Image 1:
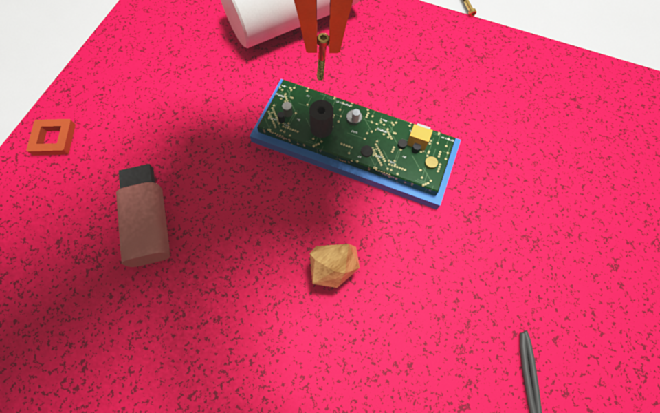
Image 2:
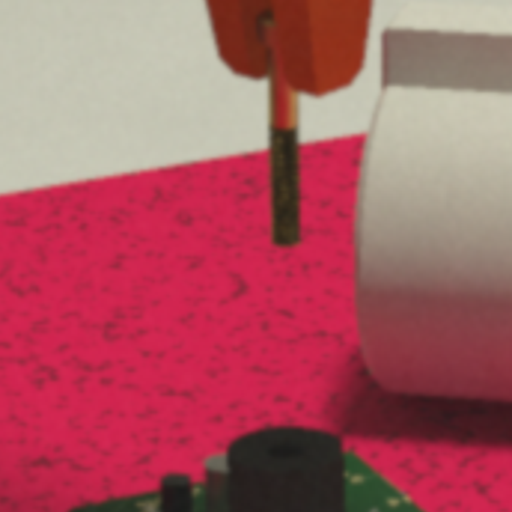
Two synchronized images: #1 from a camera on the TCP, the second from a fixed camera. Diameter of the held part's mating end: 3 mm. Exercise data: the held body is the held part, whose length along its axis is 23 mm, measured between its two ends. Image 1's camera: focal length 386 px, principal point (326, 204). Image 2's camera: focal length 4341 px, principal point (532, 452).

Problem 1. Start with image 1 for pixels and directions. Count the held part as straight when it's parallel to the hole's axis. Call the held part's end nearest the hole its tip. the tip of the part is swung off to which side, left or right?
left

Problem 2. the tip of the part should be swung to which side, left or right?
right

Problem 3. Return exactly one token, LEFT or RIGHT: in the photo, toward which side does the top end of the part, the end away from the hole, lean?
RIGHT

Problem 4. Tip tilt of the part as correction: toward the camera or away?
As correction, the tip should be tilted 2° toward the camera.

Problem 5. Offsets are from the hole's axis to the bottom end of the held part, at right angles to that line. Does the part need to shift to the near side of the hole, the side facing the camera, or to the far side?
near
